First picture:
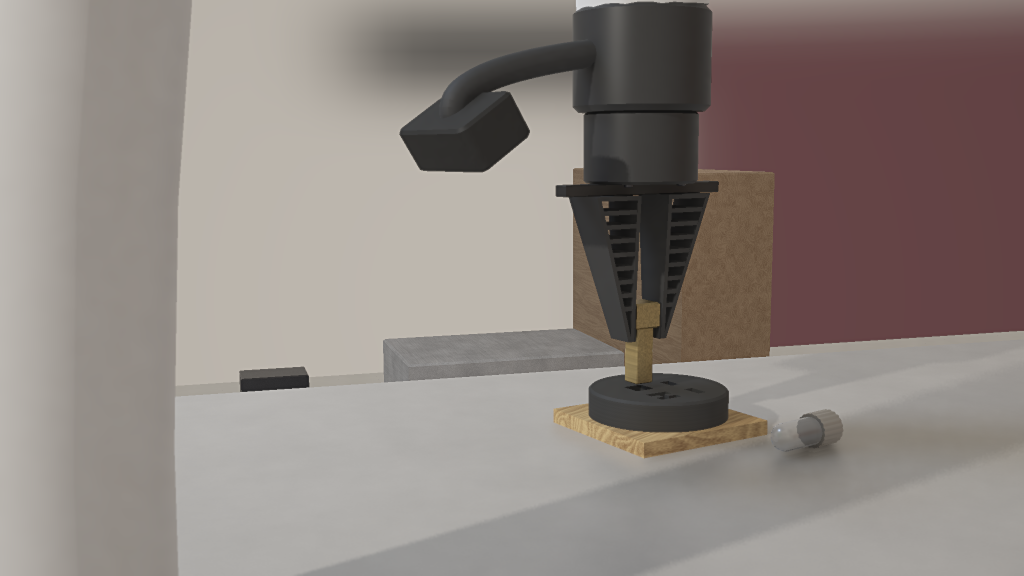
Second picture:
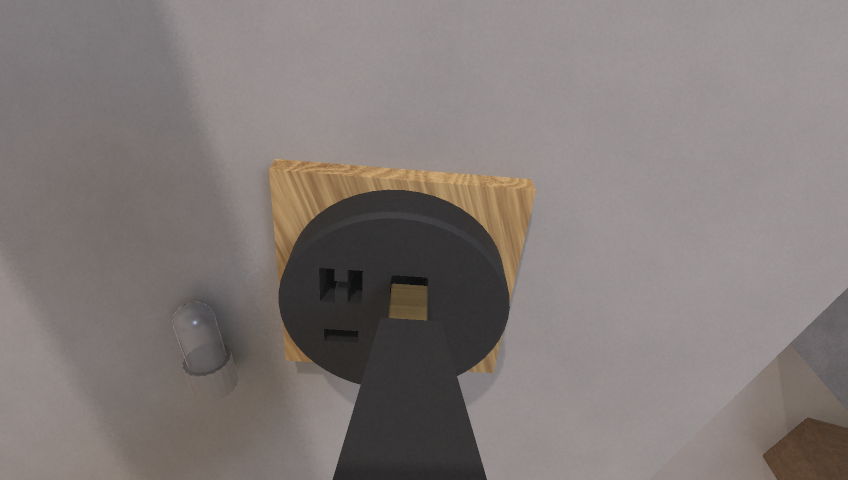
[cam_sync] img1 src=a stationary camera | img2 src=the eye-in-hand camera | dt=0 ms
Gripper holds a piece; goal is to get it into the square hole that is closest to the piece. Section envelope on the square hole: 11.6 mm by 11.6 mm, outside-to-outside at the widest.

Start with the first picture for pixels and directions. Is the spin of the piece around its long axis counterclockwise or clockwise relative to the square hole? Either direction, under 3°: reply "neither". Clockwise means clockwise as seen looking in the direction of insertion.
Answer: neither
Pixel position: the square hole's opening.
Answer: [638, 387]
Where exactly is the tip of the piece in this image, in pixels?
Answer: [638, 381]
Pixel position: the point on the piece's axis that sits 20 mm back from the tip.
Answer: [639, 345]
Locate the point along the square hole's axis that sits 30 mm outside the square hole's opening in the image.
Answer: [639, 333]
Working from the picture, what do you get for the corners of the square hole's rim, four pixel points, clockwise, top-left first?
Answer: [623, 387], [640, 384], [654, 388], [636, 391]
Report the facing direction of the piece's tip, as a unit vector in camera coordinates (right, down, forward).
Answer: [0.00, 0.99, 0.14]
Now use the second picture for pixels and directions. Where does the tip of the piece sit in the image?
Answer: [408, 297]
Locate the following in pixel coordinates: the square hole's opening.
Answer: [408, 291]
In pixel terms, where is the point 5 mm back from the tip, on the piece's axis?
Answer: [407, 308]
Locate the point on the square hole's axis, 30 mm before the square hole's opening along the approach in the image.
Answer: [405, 362]
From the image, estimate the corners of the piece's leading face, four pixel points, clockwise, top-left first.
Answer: [393, 283], [425, 286], [422, 310], [392, 308]
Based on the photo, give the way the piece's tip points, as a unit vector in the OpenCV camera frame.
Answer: [0.00, -0.55, 0.84]
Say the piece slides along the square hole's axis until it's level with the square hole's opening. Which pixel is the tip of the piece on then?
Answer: [408, 290]
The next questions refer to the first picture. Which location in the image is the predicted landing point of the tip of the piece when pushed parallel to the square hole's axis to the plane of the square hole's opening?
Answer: [638, 387]
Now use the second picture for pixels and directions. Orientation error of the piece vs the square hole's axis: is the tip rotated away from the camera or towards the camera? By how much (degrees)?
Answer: 0°
